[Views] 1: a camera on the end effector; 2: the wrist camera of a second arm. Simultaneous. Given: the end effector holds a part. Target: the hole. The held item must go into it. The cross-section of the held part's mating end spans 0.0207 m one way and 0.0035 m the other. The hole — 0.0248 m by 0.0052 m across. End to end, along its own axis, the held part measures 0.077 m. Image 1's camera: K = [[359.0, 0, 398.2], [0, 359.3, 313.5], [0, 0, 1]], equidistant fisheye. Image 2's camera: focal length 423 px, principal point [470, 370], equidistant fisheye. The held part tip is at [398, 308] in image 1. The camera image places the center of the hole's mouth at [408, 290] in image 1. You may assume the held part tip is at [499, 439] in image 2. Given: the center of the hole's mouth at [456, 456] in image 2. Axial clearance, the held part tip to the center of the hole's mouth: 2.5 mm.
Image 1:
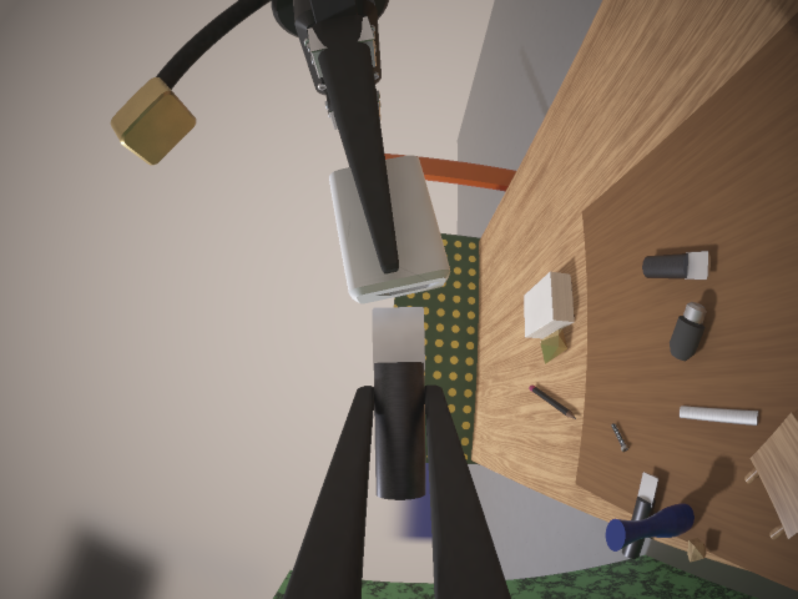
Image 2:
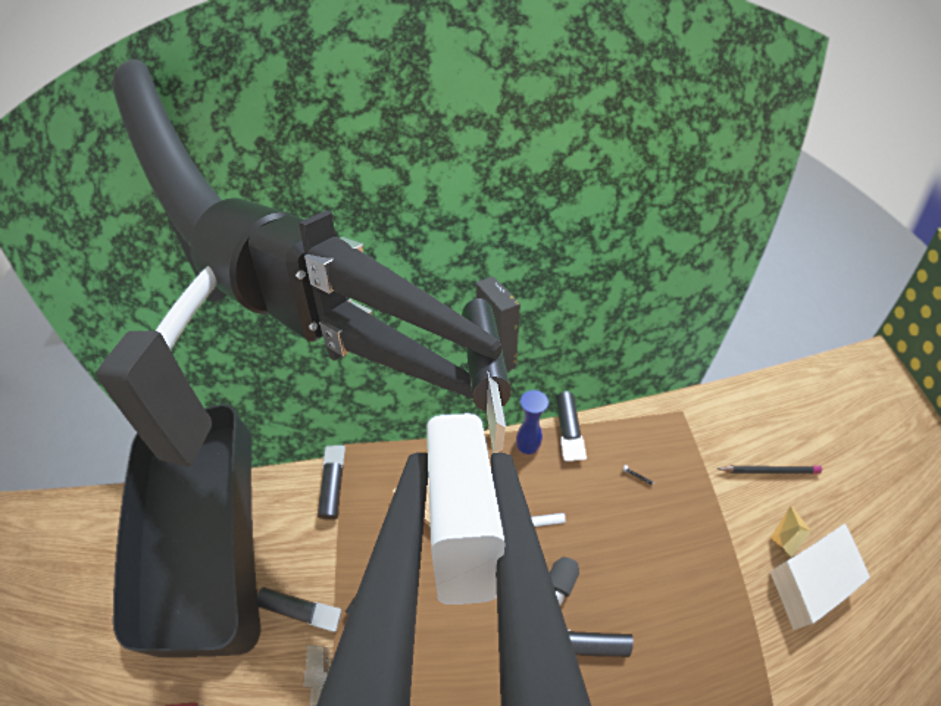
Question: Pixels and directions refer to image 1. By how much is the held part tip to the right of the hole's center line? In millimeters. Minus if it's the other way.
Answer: -5
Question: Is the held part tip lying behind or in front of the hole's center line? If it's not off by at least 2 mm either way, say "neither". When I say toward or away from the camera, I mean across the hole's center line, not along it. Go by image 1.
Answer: behind
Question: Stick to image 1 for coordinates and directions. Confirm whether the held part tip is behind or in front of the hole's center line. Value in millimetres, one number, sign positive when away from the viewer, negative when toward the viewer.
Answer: 16
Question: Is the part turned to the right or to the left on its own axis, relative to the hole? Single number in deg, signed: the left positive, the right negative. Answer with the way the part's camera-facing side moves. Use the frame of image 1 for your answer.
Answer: -1
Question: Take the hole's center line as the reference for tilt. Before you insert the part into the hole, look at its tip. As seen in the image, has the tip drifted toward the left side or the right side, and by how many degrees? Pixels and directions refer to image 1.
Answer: The right side, 11 degrees
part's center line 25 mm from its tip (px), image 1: [398, 369]
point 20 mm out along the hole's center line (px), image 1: [420, 343]
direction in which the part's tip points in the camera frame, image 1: [-0.02, -0.98, 0.18]
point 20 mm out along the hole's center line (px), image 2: [452, 422]
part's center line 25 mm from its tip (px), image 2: [490, 390]
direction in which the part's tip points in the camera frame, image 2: [0.09, 0.68, -0.73]
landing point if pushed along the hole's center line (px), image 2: [500, 443]
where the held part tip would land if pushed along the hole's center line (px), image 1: [396, 302]
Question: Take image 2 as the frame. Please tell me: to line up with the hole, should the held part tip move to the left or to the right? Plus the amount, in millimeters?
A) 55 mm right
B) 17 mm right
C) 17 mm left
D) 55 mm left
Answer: C
